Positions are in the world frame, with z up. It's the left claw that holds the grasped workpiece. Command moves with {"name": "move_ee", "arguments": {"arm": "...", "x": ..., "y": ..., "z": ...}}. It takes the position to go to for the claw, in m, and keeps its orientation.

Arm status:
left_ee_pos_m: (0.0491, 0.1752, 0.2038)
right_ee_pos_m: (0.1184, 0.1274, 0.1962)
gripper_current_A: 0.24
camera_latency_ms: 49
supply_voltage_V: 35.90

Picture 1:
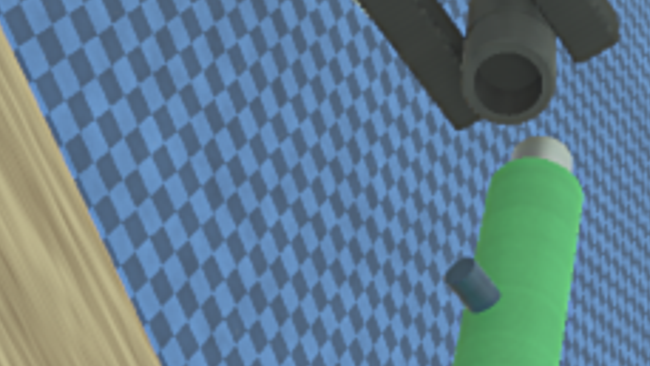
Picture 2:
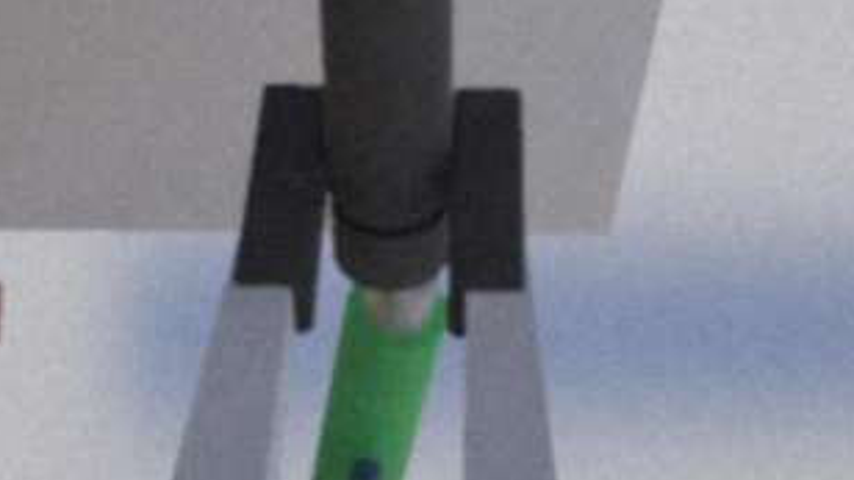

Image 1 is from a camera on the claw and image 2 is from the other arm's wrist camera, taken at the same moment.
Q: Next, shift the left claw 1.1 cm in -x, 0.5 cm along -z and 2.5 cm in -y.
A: {"name": "move_ee", "arguments": {"arm": "left", "x": 0.0381, "y": 0.1502, "z": 0.1988}}
